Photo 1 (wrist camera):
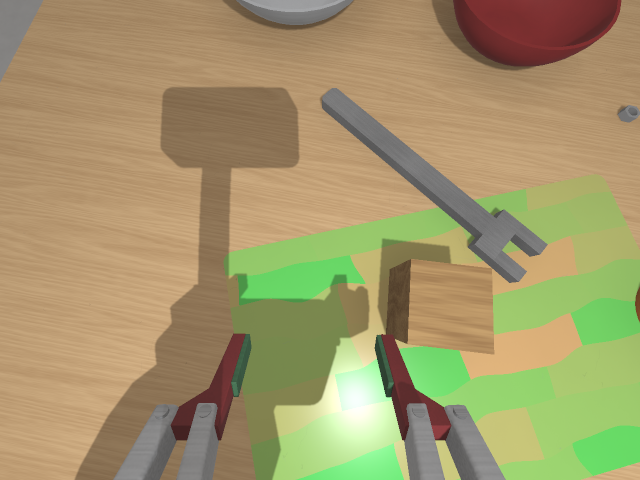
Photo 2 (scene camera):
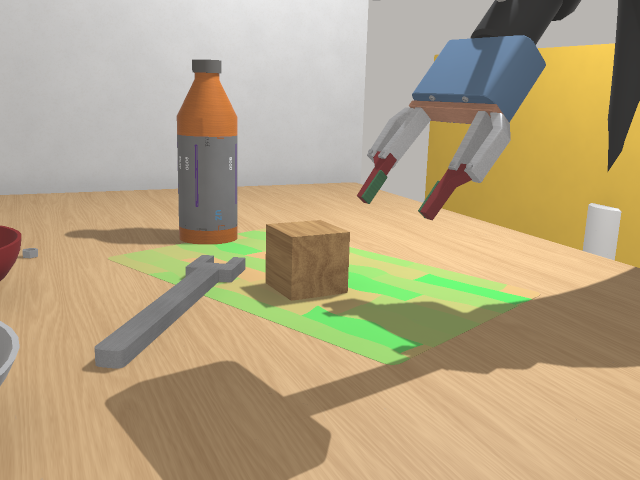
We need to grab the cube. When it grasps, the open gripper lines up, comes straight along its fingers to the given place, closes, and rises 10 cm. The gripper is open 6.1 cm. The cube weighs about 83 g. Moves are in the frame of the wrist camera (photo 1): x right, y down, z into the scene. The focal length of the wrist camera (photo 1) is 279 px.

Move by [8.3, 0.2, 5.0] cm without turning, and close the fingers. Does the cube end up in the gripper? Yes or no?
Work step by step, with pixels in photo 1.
Open fingertips: [394, 316] and [484, 317]
Their height above the table: 3.4 cm
Way in: clear.
The fingers overlap it by 2.6 cm from their tips.
Width at the pads: 5.3 cm
Once gripped, the pads press on it head-on.
Weight: about 83 g
Center of mass: [433, 305]
The pads can hold that.
Answer: Yes
